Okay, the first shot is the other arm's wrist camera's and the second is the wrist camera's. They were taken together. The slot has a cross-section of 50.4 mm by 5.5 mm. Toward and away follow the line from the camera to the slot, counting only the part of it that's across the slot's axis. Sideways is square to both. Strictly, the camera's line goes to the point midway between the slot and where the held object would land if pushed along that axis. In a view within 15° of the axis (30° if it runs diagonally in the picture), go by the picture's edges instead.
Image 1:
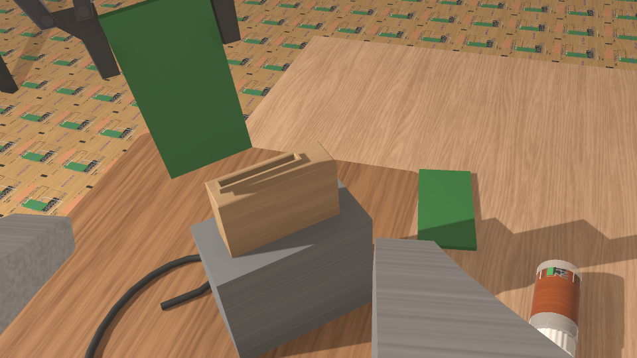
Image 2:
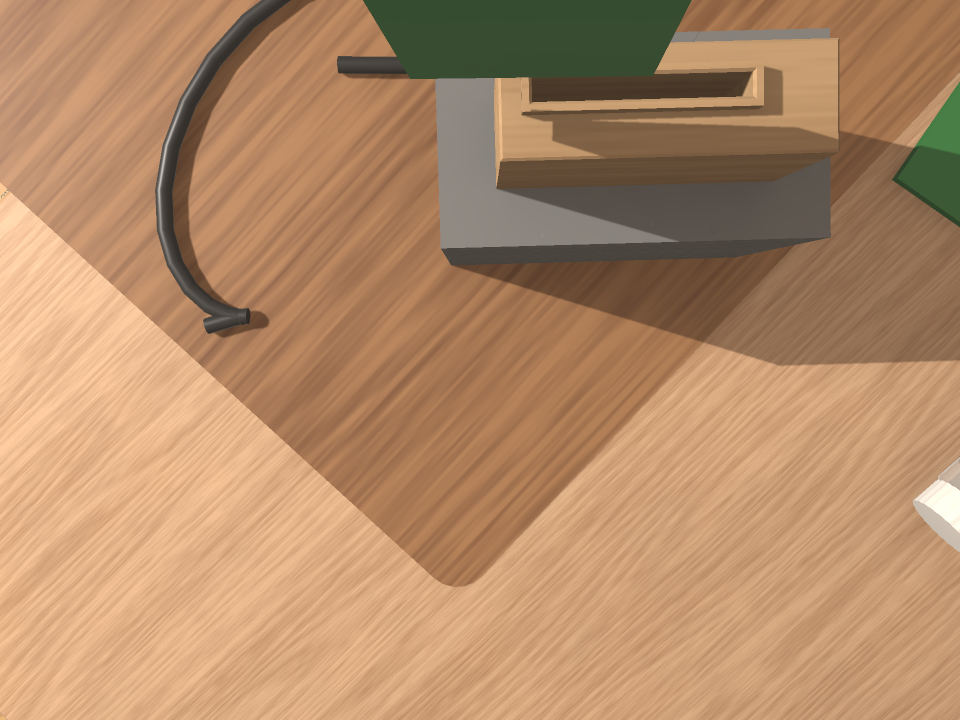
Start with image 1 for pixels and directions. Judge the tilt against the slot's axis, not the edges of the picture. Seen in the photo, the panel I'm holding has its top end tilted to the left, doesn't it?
Yes
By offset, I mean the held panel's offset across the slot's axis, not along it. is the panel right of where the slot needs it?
no
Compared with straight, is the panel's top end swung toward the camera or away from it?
The top end is swung toward the camera.
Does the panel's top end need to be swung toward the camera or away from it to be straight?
The top end needs to be swung away from the camera.
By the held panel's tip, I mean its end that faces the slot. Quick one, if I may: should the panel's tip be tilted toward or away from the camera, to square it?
Toward
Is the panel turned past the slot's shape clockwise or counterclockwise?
clockwise
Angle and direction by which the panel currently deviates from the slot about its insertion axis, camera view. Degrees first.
1.8° clockwise
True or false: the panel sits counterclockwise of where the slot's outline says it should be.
False.
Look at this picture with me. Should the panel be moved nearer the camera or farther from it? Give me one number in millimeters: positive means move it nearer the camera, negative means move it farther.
-5.3 mm
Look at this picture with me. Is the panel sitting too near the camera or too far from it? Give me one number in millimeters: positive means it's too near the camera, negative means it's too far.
+5.3 mm
